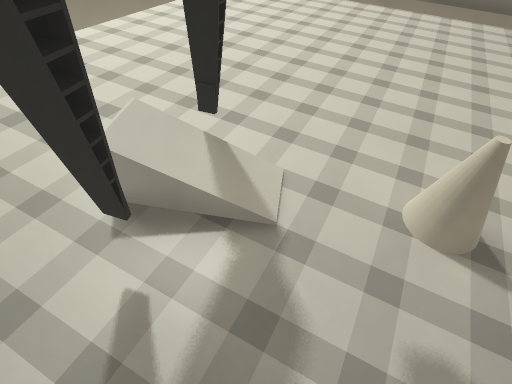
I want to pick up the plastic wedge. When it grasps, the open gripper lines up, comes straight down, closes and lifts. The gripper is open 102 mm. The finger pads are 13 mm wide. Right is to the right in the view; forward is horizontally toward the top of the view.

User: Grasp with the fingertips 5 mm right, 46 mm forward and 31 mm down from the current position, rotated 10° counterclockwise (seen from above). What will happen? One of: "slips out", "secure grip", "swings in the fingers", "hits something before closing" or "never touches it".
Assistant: hits something before closing
